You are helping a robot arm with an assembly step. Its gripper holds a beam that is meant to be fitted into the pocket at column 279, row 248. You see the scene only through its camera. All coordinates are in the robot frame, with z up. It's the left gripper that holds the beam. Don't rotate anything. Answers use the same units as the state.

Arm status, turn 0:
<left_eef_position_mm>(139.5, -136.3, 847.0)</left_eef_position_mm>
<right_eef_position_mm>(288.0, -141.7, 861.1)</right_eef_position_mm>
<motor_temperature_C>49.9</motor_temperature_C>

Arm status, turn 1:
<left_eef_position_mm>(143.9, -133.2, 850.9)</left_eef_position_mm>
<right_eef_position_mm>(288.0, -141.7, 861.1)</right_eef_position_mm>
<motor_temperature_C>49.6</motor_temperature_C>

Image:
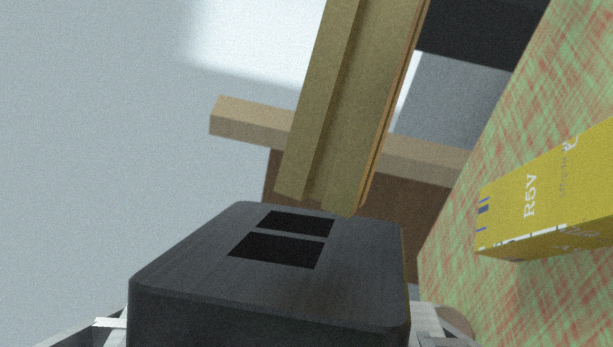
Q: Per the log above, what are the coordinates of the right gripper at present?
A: (288.0, -141.7, 861.1)
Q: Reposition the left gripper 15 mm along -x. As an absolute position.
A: (128.9, -133.2, 850.9)
